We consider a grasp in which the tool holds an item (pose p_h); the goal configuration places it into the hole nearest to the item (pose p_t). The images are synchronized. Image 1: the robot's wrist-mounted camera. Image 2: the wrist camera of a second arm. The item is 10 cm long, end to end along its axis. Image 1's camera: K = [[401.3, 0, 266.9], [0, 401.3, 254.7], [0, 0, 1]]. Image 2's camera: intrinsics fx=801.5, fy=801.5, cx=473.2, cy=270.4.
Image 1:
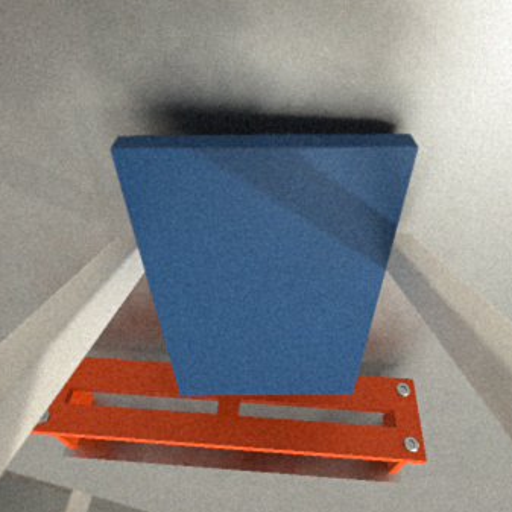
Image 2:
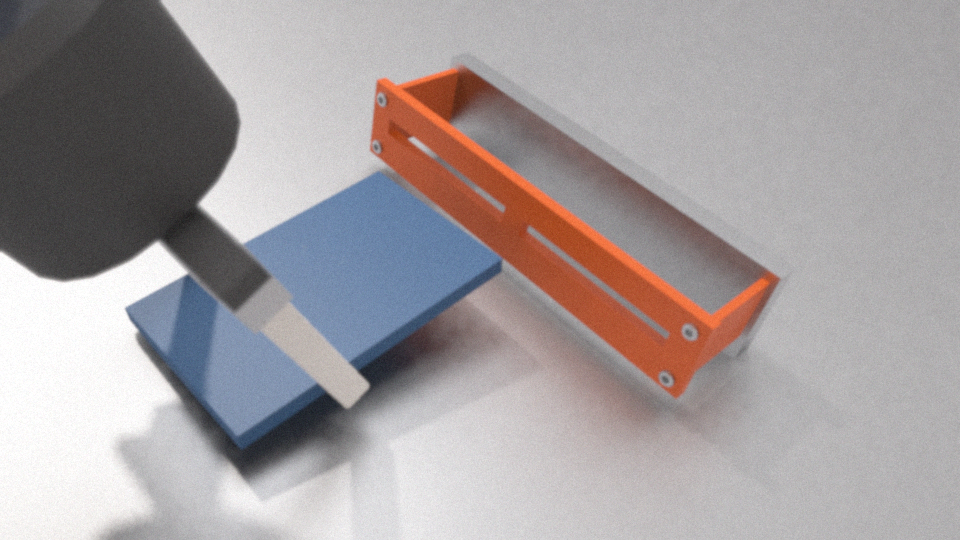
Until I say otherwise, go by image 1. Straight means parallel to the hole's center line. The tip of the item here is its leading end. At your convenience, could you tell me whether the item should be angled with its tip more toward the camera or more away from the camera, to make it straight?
Away
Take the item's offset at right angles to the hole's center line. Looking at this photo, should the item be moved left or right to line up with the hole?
It should be moved right.
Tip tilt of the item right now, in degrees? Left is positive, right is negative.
-2°
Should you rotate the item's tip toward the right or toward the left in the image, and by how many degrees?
Toward the left, 2°
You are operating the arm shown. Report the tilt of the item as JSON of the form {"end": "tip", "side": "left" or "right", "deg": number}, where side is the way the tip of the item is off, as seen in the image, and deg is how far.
{"end": "tip", "side": "right", "deg": 2}
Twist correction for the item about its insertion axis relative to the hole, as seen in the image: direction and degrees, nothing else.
clockwise 5°
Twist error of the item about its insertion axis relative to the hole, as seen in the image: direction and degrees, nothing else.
counterclockwise 5°
